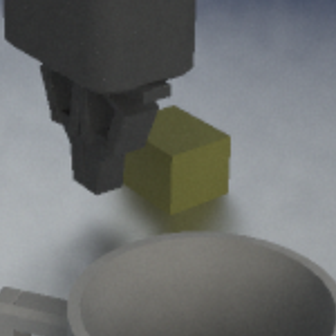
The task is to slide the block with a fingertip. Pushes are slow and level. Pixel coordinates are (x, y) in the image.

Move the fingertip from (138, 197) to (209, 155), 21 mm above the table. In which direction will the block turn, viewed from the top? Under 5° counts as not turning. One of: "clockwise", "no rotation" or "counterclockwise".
counterclockwise

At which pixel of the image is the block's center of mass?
(172, 158)
